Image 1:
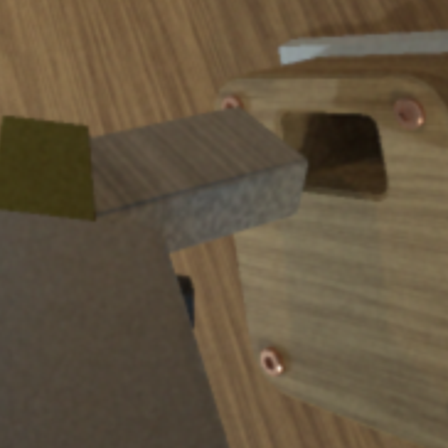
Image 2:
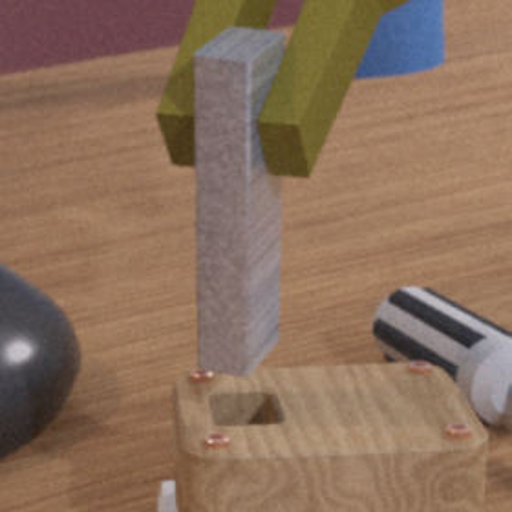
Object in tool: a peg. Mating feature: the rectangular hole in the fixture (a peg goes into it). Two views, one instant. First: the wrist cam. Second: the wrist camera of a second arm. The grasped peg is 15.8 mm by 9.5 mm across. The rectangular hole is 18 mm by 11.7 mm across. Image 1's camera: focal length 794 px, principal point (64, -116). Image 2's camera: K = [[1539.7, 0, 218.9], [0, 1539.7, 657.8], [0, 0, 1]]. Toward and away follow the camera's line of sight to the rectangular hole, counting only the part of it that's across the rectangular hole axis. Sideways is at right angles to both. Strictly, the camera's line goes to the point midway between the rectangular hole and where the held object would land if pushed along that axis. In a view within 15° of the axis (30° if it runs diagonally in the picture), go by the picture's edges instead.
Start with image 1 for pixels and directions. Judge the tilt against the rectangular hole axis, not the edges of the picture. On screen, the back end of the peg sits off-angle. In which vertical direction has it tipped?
Up
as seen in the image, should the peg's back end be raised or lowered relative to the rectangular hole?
it should be lowered.
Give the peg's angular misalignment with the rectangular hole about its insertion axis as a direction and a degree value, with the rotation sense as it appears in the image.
clockwise 27 deg
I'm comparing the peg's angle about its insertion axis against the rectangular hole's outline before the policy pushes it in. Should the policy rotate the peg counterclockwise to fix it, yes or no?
Yes.
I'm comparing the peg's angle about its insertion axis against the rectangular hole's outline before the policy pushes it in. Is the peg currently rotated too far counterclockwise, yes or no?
No.
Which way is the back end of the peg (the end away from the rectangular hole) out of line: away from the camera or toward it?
Away from the camera
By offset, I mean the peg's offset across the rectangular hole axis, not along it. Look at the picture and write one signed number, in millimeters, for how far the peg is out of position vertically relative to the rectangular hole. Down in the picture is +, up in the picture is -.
-2.1 mm
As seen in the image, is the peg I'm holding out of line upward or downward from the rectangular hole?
upward
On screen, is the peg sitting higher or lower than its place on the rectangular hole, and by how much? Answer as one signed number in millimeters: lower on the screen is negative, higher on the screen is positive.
+2.1 mm
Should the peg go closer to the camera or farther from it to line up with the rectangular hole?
Closer
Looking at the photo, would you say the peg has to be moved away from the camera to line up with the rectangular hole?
No
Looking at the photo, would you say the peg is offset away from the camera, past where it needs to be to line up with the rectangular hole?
Yes
